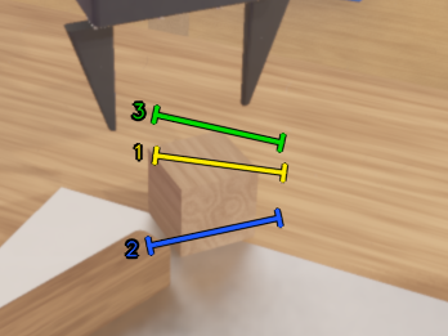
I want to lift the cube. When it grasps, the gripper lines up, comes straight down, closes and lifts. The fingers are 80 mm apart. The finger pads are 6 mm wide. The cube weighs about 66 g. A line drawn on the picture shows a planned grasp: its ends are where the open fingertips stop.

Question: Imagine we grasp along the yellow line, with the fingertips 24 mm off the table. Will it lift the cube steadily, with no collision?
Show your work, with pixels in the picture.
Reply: Open fingertips: (155, 155) and (283, 172)
Way in: clear.
The fingers overlap it by 24 mm from their tips.
They meet a corner or a slope.
That's too steep for friction to hold.
Answer: No.
